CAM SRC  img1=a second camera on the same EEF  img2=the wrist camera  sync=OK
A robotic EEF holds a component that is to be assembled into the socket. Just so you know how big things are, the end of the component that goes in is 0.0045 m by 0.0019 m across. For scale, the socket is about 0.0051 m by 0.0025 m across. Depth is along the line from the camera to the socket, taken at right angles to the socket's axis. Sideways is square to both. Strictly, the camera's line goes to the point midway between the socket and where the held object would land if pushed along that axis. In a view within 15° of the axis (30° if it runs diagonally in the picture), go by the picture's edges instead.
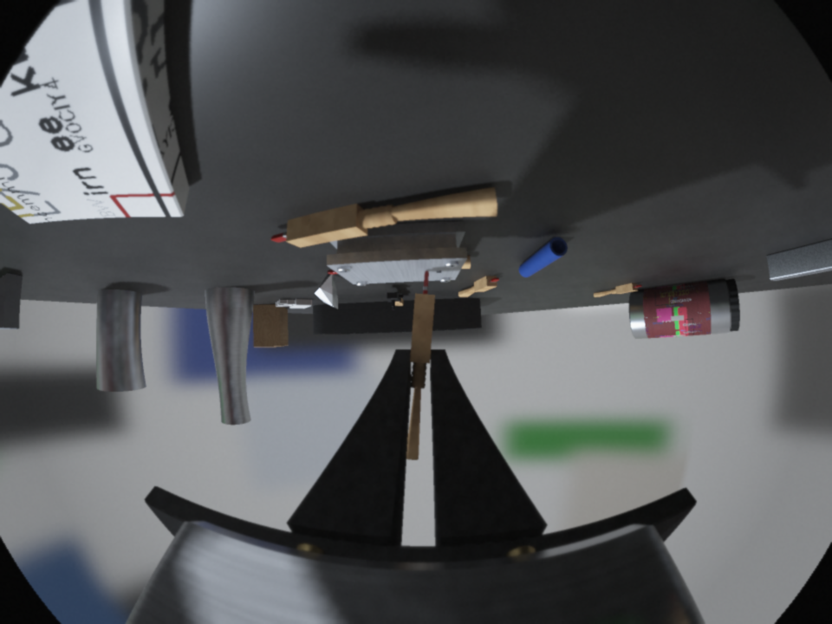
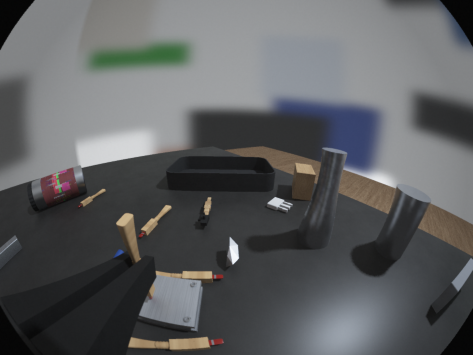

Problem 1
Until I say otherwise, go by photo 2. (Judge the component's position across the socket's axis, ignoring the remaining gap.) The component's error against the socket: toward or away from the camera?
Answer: Toward
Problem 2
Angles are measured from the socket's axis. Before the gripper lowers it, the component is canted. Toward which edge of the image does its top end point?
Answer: Right
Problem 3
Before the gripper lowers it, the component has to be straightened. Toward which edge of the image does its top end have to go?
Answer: Left
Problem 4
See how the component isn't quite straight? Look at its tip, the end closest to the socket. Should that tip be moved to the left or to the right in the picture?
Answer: Right
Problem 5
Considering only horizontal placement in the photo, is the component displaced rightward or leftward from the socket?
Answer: It's displaced rightward.
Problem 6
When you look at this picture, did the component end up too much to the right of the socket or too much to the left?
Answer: right
